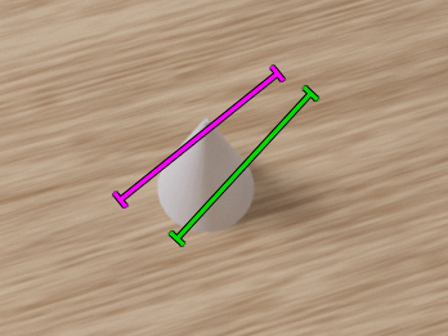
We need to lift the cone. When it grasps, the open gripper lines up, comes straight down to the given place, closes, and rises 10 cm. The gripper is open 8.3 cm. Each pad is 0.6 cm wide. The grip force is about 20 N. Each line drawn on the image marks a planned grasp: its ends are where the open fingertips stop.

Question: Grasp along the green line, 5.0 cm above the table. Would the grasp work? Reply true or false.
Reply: false
